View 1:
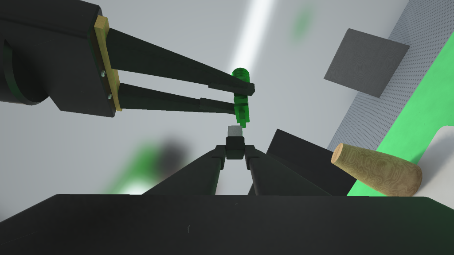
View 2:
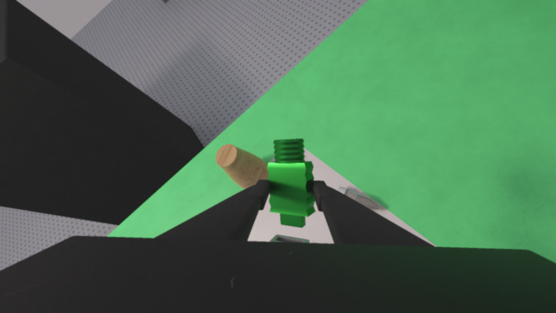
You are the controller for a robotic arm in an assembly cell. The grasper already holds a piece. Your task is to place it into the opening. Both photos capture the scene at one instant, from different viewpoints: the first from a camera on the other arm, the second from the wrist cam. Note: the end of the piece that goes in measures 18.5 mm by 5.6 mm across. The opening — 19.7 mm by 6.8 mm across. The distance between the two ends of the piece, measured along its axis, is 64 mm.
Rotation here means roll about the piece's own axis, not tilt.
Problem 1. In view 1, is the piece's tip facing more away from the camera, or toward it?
toward
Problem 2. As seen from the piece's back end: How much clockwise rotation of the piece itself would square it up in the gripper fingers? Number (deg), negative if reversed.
-28
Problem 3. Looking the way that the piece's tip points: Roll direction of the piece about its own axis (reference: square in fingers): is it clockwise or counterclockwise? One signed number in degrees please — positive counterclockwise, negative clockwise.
-28
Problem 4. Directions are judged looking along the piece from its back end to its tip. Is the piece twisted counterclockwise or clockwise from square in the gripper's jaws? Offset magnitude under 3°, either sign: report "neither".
clockwise
